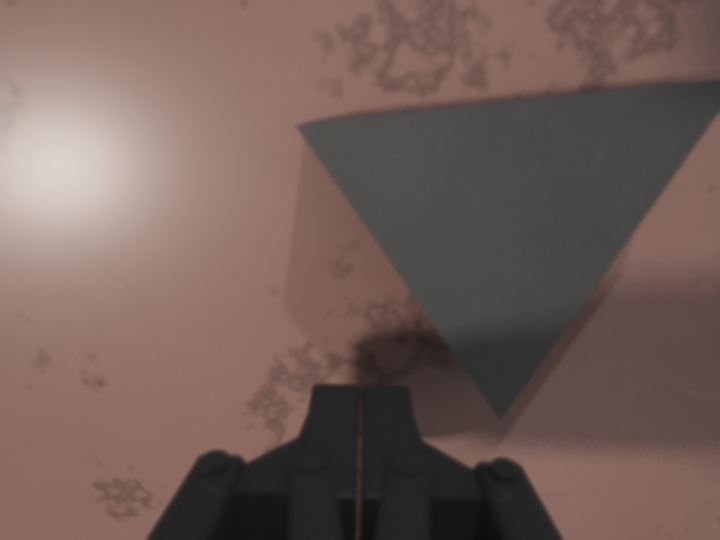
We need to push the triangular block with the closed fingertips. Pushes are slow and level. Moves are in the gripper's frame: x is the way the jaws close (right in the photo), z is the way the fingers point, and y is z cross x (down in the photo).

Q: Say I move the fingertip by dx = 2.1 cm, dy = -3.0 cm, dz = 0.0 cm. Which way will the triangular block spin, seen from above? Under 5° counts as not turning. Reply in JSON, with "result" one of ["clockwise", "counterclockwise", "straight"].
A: {"result": "counterclockwise"}

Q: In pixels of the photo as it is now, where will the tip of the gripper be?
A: [470, 302]
